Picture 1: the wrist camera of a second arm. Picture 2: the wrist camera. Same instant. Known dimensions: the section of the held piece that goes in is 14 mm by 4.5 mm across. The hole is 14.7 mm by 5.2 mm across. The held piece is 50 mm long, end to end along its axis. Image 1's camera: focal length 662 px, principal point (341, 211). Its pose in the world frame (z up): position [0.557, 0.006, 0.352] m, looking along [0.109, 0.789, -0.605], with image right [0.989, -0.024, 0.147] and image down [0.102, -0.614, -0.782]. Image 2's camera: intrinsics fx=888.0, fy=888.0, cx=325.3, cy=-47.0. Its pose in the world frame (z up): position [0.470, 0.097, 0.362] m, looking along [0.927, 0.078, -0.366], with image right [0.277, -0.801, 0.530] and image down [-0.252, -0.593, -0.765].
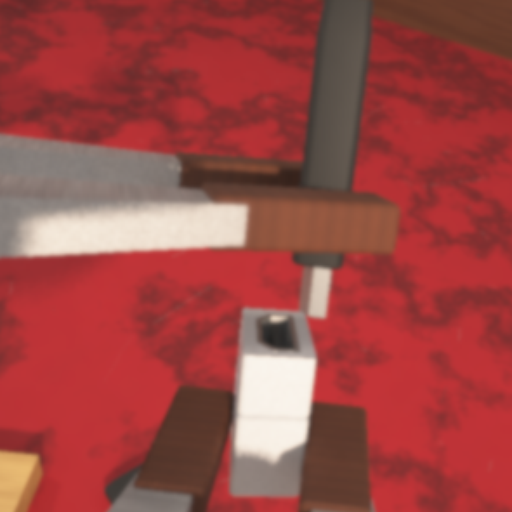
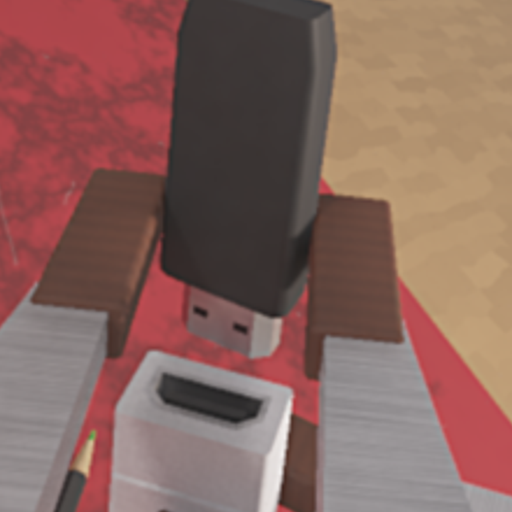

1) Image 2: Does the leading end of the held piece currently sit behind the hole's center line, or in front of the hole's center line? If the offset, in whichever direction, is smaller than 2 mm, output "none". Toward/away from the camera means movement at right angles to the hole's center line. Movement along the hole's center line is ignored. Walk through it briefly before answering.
Image 2: tip at (225, 335), hole at (206, 399)
Image 1: tip at (314, 303), hole at (276, 331)
Let g be the gap along the axis, d the offset away from image 2's camera, and s the offset to the right in image 2
s ≈ 1.7 mm
In image 2 it looks 8.0 mm out along the axis: 0.72 g + 0.7 d - 0.01 s = 8.0
In image 1 it looks 5.9 mm across the axis (right is positive): 0.94 d + 0.35 s = 5.9
Solving: g = 5.6 mm, d = 5.6 mm
So: behind
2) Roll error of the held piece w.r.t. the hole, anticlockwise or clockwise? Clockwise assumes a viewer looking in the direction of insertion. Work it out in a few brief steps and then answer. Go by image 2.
Across its tip, its midline runs from (182, 317) to (271, 355)
Matched to the hole, that would run from (178, 323) to (274, 348)
So it's rolled about 10° clockwise
So: clockwise
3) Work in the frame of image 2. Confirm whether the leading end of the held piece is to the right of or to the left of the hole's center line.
right
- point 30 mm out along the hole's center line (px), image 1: (295, 160)
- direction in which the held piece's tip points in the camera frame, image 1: [-0.12, 0.97, 0.19]
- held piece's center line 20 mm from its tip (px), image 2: (239, 210)
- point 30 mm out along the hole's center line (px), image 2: (226, 205)
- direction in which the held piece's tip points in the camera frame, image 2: [-0.12, 0.95, 0.29]
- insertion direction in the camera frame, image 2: [-0.12, 0.95, 0.29]
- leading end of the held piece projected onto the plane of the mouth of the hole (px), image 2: (222, 369)
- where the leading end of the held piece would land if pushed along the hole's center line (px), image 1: (310, 334)
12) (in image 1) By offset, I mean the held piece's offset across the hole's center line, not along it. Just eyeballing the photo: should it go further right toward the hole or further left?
It should go further left.
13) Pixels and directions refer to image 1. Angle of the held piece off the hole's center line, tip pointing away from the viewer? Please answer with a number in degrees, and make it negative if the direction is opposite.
0
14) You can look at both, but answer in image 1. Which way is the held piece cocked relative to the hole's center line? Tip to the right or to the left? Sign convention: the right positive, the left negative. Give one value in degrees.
0
